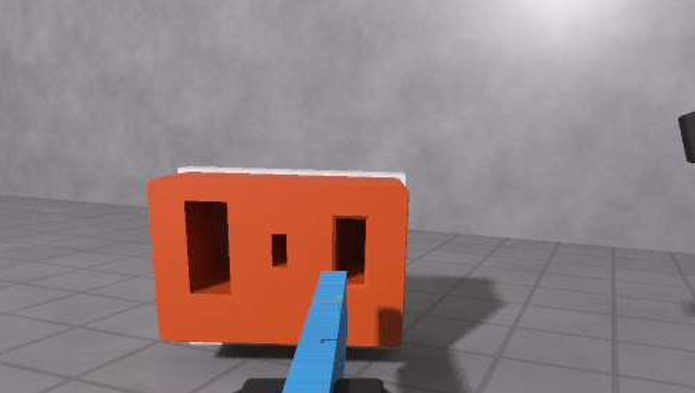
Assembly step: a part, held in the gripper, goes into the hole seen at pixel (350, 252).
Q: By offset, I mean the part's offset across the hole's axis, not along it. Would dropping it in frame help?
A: No

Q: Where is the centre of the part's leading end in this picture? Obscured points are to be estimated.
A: (335, 302)

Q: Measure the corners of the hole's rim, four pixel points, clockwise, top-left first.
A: (335, 218), (366, 219), (364, 285), (335, 284)

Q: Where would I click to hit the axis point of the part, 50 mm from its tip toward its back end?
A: (322, 369)

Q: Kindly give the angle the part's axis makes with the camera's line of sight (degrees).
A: 16°

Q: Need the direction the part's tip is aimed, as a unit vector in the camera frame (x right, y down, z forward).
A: [0.00, -0.30, 0.95]

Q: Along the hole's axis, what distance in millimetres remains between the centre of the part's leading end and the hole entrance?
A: Can't tell exactly from nearly end-on: probably 26 to 46 mm. A look from the side would help.

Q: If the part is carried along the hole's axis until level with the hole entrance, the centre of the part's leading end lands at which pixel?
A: (339, 279)
